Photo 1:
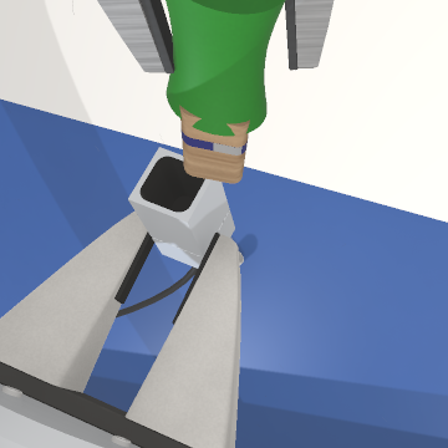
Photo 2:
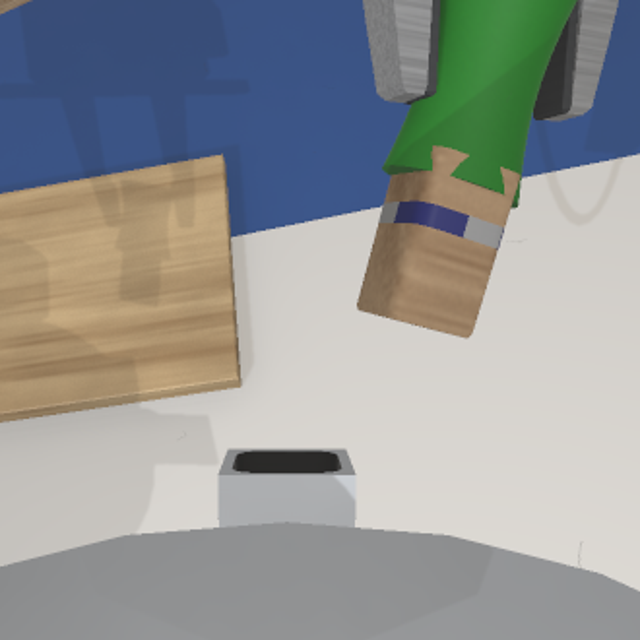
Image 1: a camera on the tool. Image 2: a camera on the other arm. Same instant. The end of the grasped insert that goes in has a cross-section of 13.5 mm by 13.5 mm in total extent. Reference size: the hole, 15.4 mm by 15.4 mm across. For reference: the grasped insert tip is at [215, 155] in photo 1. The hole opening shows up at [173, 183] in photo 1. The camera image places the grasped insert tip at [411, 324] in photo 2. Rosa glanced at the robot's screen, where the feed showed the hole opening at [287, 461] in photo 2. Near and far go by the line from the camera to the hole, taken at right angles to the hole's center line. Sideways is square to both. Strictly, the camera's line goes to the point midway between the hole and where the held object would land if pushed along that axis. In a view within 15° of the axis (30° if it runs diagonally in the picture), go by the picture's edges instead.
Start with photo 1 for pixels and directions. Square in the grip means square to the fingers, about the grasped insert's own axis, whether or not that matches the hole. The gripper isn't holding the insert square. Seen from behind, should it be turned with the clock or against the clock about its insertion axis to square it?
It should be turned against the clock.

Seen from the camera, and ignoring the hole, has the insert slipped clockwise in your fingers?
Yes

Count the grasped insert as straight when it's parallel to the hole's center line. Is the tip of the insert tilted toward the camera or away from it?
away

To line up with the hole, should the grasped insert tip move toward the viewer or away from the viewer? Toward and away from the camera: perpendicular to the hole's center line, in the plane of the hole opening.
away

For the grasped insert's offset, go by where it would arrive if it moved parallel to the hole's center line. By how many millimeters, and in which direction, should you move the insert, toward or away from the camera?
12 mm away from the camera

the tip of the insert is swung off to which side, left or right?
left

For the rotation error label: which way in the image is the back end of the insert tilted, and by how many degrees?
Right, 10°

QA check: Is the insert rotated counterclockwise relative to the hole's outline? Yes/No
Yes

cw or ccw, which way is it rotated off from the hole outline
ccw
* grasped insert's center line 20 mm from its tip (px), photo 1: [218, 95]
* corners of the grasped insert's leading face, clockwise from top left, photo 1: [191, 125], [245, 136], [239, 185], [184, 174]
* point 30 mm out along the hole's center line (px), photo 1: [134, 97]
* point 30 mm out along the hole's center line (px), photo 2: [287, 246]
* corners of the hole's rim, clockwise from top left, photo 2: [237, 451], [336, 451], [343, 472], [230, 472]
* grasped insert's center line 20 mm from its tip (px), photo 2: [453, 176]
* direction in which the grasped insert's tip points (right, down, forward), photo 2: [-0.25, 0.94, 0.23]
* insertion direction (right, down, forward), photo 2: [0.00, 0.97, 0.24]
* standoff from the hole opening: 20 mm
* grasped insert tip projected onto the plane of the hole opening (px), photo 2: [406, 460]
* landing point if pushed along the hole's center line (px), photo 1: [229, 204]

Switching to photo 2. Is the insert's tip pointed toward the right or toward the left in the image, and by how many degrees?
Toward the left, 14°

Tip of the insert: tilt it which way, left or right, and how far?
14° to the right
